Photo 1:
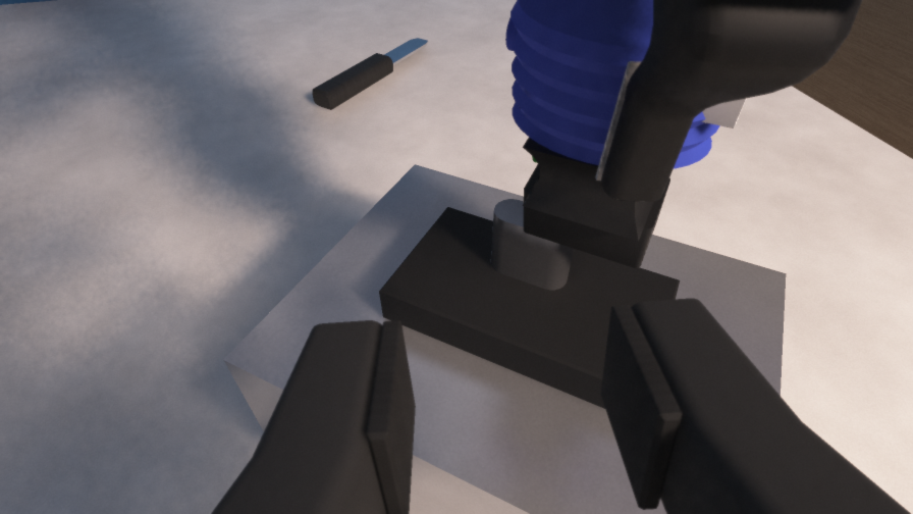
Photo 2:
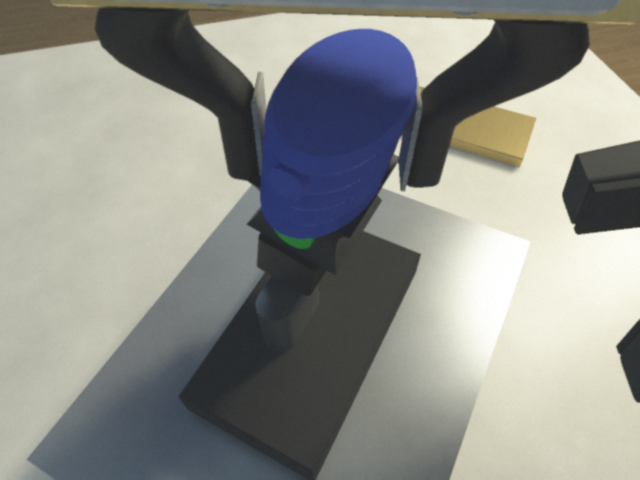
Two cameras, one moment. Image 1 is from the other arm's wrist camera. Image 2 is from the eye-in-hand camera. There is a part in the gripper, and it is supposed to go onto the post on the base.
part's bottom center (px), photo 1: (589, 226)
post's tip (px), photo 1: (535, 217)
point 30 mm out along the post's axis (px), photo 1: (549, 120)
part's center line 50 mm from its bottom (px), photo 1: (617, 56)
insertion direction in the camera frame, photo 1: [0.00, 0.72, 0.70]
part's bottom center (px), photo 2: (309, 241)
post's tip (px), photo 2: (287, 284)
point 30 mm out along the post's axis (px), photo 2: (278, 216)
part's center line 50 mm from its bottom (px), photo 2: (339, 120)
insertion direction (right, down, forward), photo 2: [0.01, 0.59, 0.81]
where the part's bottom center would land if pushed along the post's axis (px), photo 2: (309, 245)
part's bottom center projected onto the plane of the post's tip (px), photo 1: (588, 231)
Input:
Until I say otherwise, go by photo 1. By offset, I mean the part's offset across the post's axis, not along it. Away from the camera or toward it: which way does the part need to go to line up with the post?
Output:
away
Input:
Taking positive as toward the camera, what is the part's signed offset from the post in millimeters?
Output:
+2.1 mm
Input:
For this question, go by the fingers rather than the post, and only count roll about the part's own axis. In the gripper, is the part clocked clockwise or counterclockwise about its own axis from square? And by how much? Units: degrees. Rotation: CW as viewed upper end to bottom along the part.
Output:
clockwise, 27 degrees
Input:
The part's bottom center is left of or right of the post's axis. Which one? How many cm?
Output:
right, 1.45 cm
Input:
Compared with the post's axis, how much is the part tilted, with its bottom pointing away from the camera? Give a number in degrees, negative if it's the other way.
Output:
10
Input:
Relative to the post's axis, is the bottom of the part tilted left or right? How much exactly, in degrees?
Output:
right, 3 degrees
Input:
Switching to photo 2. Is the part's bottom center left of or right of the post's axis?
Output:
right
